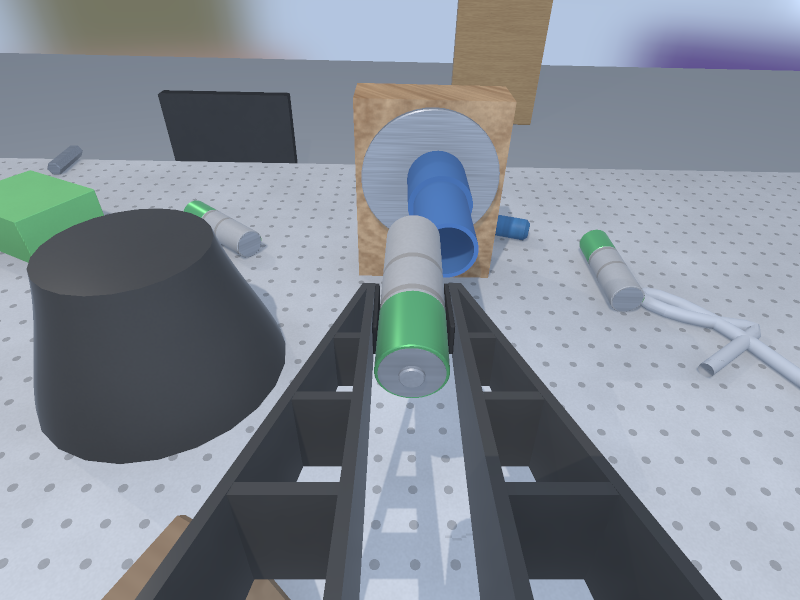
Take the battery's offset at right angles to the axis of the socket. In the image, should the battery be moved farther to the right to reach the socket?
Yes
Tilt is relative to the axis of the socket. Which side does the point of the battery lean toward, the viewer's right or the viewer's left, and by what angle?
The viewer's right, 2°
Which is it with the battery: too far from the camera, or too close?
Too close to the camera, 16.6 mm.
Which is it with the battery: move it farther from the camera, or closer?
Move it farther from the camera, 16.6 mm.
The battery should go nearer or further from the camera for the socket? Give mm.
Further, 16.6 mm.
